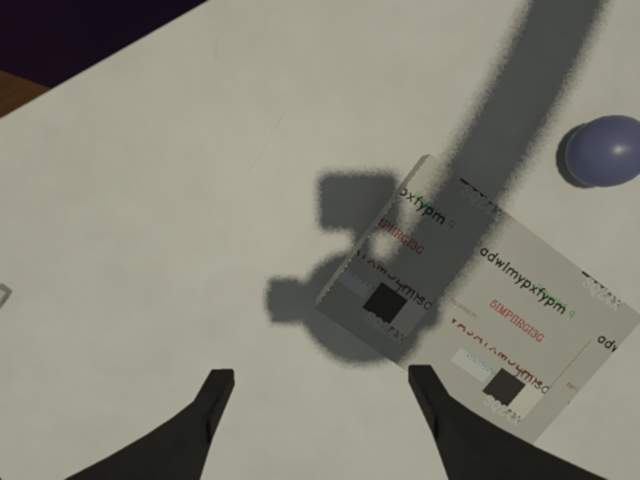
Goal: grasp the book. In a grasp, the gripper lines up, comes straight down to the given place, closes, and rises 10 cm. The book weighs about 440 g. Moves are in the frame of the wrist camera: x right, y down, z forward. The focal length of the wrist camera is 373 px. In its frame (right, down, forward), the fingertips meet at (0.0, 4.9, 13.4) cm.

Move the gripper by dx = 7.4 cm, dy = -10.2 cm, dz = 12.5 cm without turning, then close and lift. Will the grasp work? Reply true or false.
false
